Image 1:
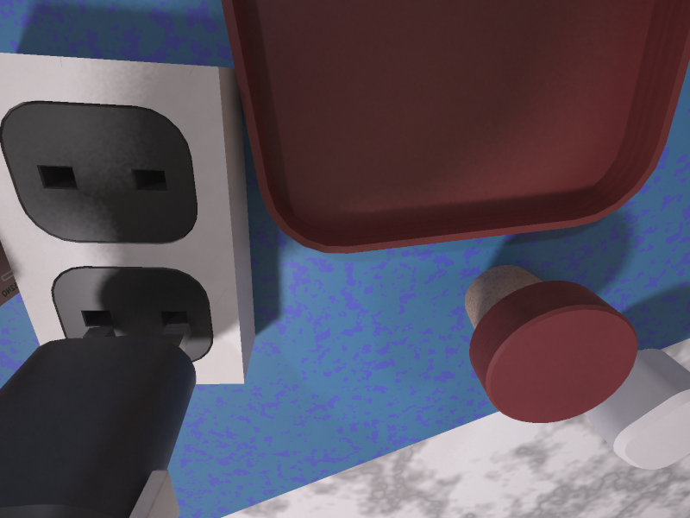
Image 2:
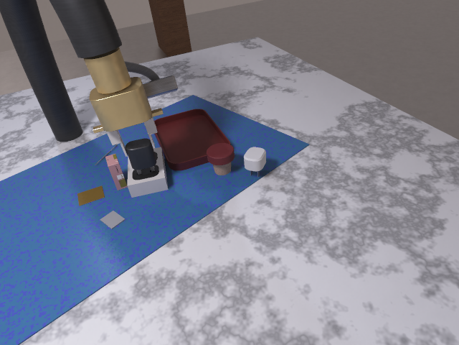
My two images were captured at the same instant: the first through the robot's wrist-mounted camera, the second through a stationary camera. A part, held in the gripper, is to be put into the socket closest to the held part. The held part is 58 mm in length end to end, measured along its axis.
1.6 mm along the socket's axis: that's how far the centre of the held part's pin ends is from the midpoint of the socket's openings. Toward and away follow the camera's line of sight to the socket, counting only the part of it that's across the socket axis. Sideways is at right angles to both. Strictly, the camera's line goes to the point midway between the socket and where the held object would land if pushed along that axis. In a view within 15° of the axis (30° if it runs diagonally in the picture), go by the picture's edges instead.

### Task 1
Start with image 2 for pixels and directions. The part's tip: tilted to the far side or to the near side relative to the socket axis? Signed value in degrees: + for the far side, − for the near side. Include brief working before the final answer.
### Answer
If it were straight, the part would be seen about 56° from end-on
It's seen about 52° from end-on
Its rear end leans 56 - 52 = 4° to the near side, so its tip points to the far side
So: 4
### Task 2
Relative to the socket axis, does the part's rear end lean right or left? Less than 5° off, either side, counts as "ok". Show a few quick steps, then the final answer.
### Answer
Tip at (146, 172)
50 mm back along its center line: (139, 147)
If it were straight, that would be at (138, 146)
The difference has a component of 0.4 px right
At about 0.66 px/mm, that's 0.4 / 0.66 = 0.6 mm
Its rear end leans asin(0.6 / 50) = 1° that way, so its tip points left
So: ok
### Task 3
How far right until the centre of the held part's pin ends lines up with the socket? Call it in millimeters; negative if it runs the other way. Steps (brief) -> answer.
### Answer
Tip at (146, 172), socket at (145, 172)
Gap along the axis ≈ 1.6 mm
Pushed straight in, it lands at (146, 172)
Its miss has a component of 1.0 px right
Scale that way ≈ 0.62 px/mm
Offset = 1.0 / 0.62 = 1.6 mm
So: -1.6
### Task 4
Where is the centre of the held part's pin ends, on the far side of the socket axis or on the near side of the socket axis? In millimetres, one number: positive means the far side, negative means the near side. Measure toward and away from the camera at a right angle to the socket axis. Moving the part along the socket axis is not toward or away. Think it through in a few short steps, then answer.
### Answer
Image 2: tip at (146, 172), socket at (145, 172)
Image 1: tip at (142, 329), socket at (136, 318)
Let g be the gap along the axis, d the offset away from image 2's camera, and s the offset to the right in image 2
s ≈ 1.5 mm
In image 2 it looks -0.3 mm out along the axis: 0.83 g + 0.56 d = -0.3
In image 1 it looks 1.8 mm out along the axis: 0.67 g - 0.52 d - 0.53 s = 1.8
Solving: g = 1.6 mm, d = -2.9 mm
So: -2.9
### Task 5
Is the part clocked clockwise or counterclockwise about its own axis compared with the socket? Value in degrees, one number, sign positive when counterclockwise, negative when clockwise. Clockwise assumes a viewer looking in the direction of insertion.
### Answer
3
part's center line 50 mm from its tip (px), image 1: (37, 508)
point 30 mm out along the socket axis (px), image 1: (79, 395)
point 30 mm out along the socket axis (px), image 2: (141, 157)
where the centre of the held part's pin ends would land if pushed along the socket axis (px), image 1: (144, 326)
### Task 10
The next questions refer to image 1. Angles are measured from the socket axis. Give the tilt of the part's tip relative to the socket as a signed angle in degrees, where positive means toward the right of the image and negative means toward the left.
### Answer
-3°
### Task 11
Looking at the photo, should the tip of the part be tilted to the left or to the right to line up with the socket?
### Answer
To the right.
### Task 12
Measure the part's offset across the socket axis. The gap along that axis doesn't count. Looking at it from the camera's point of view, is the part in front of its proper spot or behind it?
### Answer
behind
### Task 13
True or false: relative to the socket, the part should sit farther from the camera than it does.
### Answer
False
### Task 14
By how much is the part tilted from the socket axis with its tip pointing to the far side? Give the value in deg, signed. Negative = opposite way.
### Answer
-2
